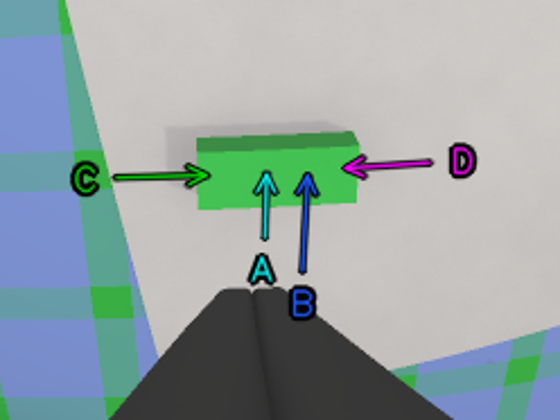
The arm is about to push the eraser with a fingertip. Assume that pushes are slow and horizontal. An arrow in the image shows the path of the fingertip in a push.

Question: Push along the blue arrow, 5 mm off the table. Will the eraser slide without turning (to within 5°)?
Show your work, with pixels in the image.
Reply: The push goes from (302, 271) to (307, 175).
In the image, it goes mostly up.
The center of mass is at (276, 170).
The push's line passes right of the center of mass.
Pushing up, right of the center of mass, turns it counterclockwise.
Answer: No
